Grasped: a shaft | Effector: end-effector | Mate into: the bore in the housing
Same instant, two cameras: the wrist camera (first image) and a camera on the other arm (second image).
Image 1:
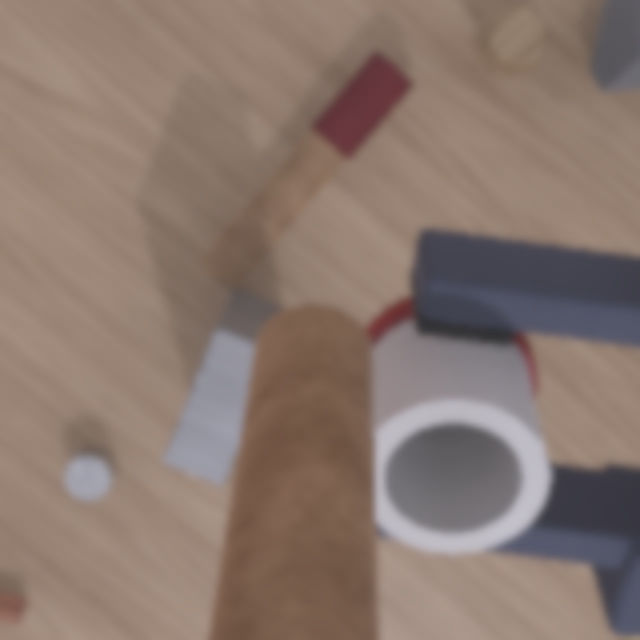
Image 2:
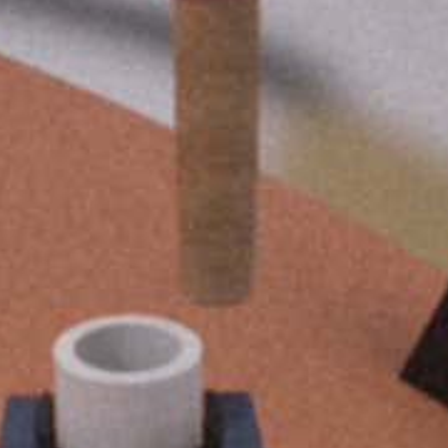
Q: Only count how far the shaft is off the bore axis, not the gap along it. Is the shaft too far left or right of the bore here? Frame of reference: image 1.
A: left
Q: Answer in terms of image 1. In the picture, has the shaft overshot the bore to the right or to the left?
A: It has overshot to the left.
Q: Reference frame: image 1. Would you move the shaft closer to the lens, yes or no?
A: No
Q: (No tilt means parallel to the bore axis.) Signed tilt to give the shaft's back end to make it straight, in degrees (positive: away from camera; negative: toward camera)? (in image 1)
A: -2°
